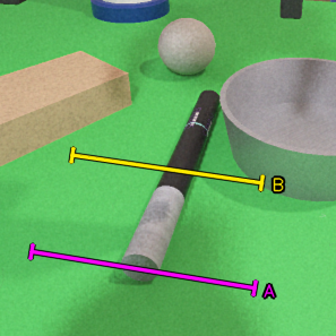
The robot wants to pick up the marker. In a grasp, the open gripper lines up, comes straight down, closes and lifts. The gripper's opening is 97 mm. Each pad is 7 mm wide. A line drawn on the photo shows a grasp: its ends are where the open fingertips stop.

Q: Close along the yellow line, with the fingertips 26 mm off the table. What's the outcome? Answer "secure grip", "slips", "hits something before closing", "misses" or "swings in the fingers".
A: misses
